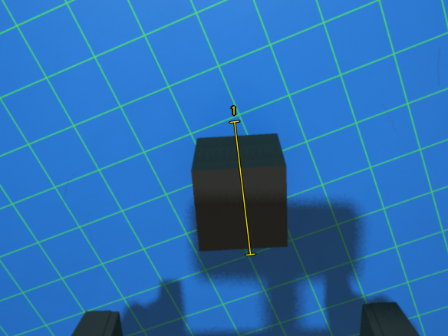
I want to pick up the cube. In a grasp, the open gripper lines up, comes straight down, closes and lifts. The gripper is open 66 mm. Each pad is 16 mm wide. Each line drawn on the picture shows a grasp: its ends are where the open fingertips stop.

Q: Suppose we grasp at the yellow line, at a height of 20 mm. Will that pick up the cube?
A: Yes
